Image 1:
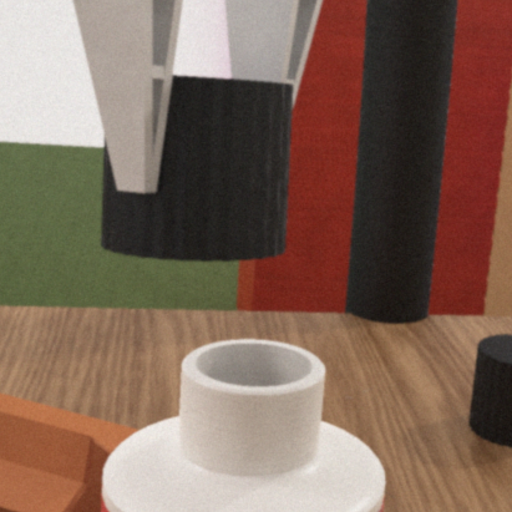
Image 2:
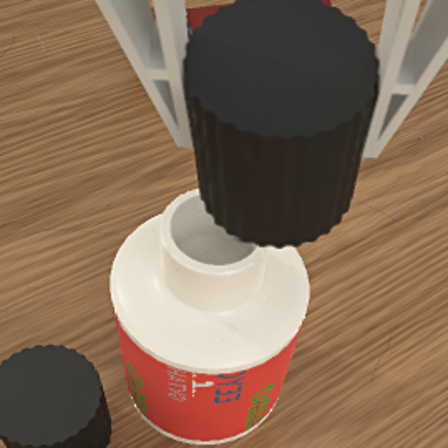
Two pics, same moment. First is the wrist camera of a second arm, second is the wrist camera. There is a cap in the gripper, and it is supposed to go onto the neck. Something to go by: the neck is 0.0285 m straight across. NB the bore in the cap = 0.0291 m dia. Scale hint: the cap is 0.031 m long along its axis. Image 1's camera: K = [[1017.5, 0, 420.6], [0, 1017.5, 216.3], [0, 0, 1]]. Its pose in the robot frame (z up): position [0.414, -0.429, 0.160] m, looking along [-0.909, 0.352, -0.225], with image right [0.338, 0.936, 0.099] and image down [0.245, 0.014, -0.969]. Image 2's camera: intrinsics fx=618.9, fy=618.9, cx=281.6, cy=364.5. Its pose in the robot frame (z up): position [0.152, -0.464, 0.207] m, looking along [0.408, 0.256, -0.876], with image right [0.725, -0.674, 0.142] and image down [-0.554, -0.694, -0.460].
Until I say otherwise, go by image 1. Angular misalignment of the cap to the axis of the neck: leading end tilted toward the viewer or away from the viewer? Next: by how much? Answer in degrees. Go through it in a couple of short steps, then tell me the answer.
If it were straight, the cap would be seen about 74° from end-on
It's seen about 82° from end-on
Its tail end leans 82 - 74 = 8° away from the viewer, so its leading end points toward the viewer
Answer: toward, 8°
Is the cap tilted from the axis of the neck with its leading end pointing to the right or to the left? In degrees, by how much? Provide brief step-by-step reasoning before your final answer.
Leading end at (194, 247)
30 mm back along its center line: (201, 86)
If it were straight, that would be at (203, 88)
The difference has a component of 2.8 px to the left
At about 5.6 px/mm, that's 2.8 / 5.6 = 0.5 mm
Its tail end leans asin(0.5 / 30) = 1° that way, so its leading end points to the right
Answer: right, 1°
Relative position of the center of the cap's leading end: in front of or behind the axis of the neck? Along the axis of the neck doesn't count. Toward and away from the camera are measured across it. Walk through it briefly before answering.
Image 1: leading end at (194, 247), neck at (254, 363)
Image 2: leading end at (276, 183), neck at (216, 228)
Let g be the gap along the axis, d the offset away from image 1's camera, and s the offset to the right in image 1
s ≈ -12.7 mm
In image 1 it looks 21.1 mm out along the axis: 0.93 g + 0.37 d + 0.01 s = 21.1
In image 2 it looks 12.3 mm across the axis (right is positive): -0.84 d - 0.54 s = 12.3
Solving: g = 25.4 mm, d = -6.5 mm
Answer: in front
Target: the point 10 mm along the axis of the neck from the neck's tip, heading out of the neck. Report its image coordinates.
(257, 316)
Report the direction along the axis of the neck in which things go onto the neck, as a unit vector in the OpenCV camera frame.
[-0.10, 0.97, 0.22]
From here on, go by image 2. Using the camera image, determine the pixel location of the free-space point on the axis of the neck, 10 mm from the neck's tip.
(218, 201)
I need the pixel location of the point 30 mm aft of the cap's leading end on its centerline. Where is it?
(281, 68)
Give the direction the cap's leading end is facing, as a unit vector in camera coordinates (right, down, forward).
[-0.04, 0.39, 0.92]
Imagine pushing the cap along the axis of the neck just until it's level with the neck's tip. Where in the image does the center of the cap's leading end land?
(263, 255)
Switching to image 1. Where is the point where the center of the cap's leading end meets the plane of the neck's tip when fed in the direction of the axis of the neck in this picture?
(188, 374)
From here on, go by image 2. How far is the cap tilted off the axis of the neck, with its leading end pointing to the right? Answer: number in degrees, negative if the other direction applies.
6
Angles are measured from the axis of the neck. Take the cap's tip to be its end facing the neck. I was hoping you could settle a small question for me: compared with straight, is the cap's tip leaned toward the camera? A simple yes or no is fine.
No
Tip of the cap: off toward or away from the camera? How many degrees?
Away, 5°
